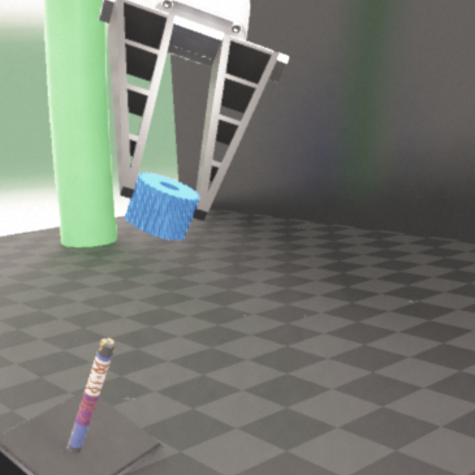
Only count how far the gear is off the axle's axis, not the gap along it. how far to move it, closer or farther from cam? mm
closer, 17 mm

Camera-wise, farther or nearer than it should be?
Farther

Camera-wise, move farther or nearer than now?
Nearer

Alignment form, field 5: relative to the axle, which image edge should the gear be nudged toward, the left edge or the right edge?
Left edge

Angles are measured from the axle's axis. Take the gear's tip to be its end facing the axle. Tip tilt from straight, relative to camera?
7.7° toward the camera.

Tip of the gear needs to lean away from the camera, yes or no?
Yes

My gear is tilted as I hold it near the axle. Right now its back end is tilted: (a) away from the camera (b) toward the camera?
a
